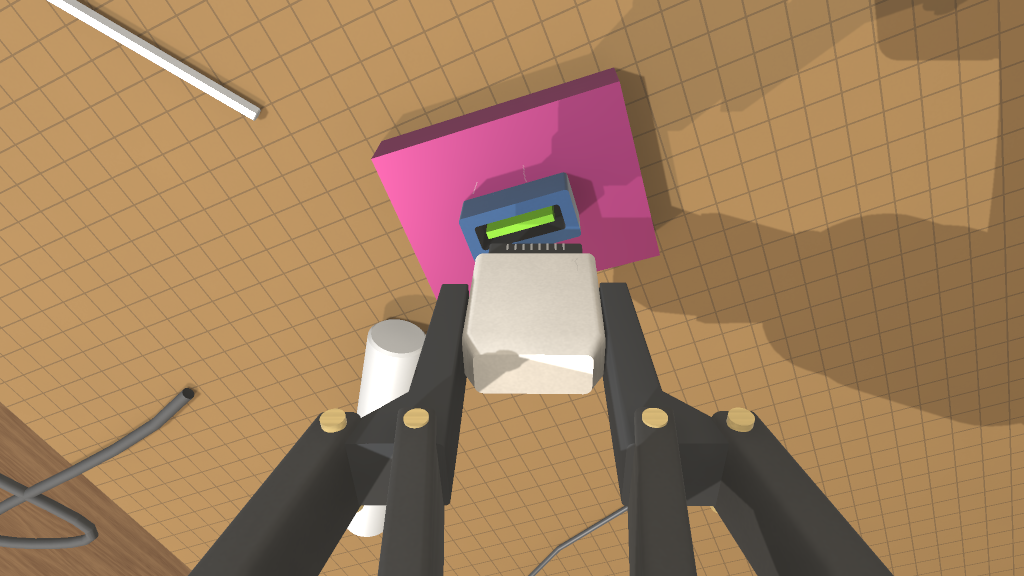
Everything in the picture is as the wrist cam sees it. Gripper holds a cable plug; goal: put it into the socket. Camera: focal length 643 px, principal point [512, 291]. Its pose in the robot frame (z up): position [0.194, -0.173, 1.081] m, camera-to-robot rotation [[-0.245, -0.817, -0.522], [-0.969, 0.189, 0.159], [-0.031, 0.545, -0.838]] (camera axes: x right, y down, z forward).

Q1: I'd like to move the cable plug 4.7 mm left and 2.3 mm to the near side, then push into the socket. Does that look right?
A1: No. Roll the cable plug 16.6° counterclockwise, as seen from its rear end. Then make that move, and slide it straight in.
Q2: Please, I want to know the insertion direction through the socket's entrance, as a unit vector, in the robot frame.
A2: [0.00, 0.00, -1.00]
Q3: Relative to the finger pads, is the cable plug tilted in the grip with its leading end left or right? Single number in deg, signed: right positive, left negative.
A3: 1.1
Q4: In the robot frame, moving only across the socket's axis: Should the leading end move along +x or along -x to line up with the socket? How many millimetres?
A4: 3.4 mm +x
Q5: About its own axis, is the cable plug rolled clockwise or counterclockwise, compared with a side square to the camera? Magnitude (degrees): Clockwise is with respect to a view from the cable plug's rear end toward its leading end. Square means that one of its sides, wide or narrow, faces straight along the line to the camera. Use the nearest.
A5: 1.4° counterclockwise
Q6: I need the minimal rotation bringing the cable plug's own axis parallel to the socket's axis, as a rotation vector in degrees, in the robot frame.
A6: [1, 0, 0]
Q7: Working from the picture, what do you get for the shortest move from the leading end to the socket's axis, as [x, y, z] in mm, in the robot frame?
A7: [3.4, 4.0, 0.0]
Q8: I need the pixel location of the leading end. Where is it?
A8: [535, 255]
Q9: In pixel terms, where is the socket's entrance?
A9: [520, 228]
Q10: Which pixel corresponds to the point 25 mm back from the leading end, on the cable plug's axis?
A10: [534, 305]
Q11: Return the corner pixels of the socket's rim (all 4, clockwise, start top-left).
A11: [473, 227], [558, 203], [566, 228], [483, 251]
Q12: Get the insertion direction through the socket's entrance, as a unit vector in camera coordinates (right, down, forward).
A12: [0.03, -0.54, 0.84]
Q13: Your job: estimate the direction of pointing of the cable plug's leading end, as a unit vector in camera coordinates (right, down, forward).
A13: [0.04, -0.55, 0.83]
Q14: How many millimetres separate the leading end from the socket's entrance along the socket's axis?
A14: 12.1 mm
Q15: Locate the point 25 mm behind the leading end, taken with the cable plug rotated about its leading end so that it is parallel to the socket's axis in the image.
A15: [535, 304]
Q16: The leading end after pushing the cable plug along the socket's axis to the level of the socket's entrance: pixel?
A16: [535, 235]
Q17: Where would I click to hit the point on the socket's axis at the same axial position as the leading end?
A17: [519, 247]
